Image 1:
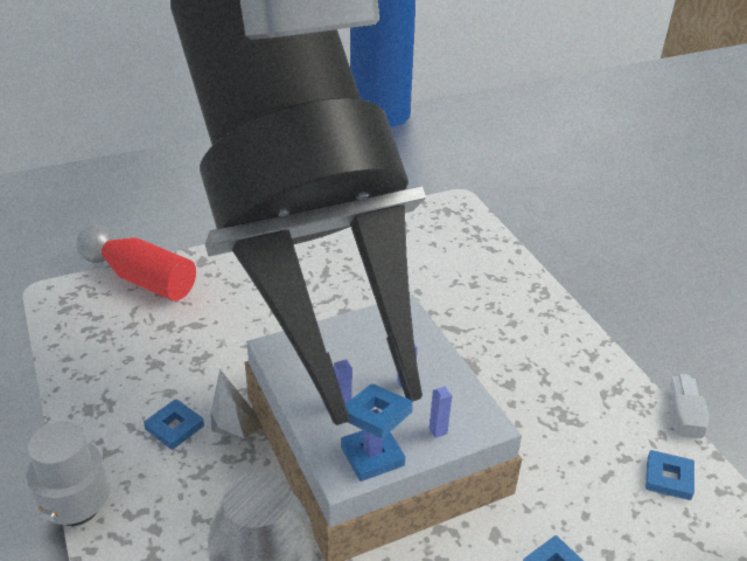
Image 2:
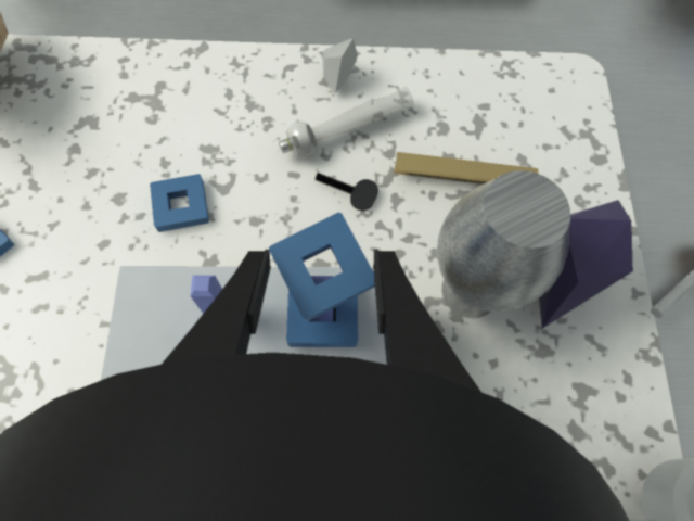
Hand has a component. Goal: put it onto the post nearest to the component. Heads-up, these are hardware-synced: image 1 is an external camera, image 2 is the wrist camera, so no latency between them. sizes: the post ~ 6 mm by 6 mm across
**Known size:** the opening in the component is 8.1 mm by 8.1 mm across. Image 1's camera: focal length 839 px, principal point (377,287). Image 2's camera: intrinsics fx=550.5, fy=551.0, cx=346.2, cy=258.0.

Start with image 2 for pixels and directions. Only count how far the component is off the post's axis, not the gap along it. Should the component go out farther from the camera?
No

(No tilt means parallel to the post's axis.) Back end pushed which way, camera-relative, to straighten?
Away from the camera.

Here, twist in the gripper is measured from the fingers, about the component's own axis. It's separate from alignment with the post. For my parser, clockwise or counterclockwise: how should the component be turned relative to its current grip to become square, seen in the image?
clockwise

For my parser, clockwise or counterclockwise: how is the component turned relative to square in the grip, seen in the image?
counterclockwise

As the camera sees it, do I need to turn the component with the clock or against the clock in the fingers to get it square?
with

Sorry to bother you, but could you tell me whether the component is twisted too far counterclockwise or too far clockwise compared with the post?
Counterclockwise

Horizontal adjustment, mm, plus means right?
-1 mm
